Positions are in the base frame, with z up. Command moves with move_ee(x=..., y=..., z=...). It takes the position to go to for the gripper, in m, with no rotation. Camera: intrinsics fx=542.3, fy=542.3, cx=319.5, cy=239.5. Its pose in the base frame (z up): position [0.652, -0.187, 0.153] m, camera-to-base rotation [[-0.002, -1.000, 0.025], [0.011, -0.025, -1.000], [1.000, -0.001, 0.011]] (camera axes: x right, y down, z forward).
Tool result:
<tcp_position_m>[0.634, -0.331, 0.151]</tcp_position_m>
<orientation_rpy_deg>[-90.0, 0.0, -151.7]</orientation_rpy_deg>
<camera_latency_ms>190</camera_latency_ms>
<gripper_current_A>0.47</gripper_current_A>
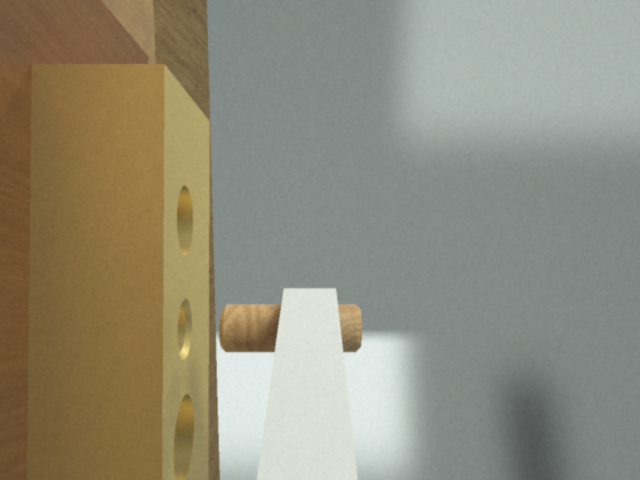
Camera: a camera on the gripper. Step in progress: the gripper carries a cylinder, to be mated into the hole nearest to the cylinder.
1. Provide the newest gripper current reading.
0.47 A

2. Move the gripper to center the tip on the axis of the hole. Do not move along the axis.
move_ee(x=0.634, y=-0.331, z=0.151)

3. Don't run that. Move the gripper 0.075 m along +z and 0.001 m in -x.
move_ee(x=0.633, y=-0.331, z=0.226)
